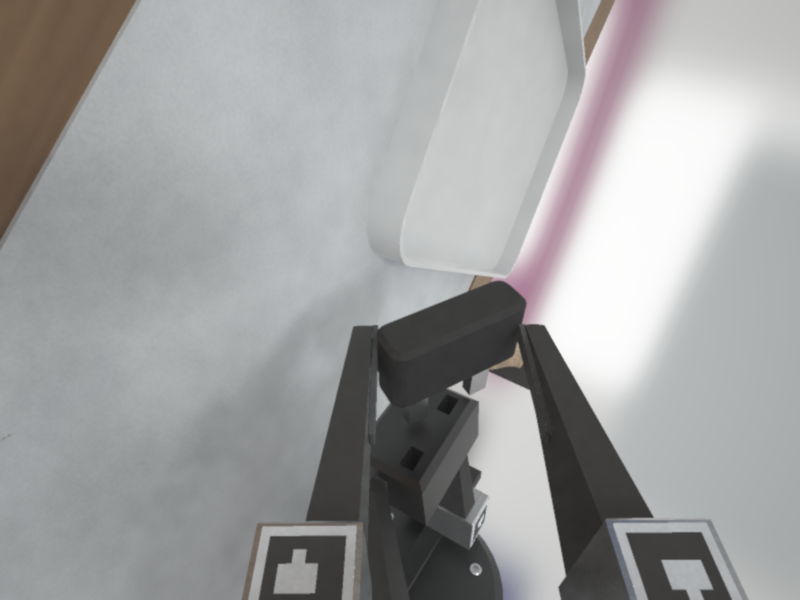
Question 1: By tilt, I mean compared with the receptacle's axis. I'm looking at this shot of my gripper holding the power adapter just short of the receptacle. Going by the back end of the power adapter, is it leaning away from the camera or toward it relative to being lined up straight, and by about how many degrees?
Toward the camera, 3°

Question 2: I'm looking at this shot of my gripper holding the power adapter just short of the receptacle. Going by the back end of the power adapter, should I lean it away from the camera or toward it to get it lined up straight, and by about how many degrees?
Away from the camera, 3°

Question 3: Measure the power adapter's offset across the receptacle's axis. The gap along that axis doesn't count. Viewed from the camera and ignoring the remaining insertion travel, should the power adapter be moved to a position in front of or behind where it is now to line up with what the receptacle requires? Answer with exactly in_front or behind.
in_front

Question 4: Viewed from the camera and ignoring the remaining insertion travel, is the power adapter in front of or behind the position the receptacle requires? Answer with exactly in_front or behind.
behind

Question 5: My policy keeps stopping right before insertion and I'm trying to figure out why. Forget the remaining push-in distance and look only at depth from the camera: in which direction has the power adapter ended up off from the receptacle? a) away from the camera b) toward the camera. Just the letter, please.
a

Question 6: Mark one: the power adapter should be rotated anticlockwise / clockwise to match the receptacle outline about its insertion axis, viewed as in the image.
anticlockwise

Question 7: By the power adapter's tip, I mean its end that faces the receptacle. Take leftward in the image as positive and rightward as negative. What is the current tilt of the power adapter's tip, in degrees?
5°

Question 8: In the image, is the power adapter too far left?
No

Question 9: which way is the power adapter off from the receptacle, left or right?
right

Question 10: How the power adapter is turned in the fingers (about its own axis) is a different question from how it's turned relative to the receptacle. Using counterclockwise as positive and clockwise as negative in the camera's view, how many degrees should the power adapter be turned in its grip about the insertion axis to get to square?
-29°

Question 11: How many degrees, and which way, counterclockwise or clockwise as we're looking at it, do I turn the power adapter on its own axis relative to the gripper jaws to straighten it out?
29 degrees clockwise

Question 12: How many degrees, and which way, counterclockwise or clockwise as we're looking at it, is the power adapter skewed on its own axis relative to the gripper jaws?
29 degrees counterclockwise
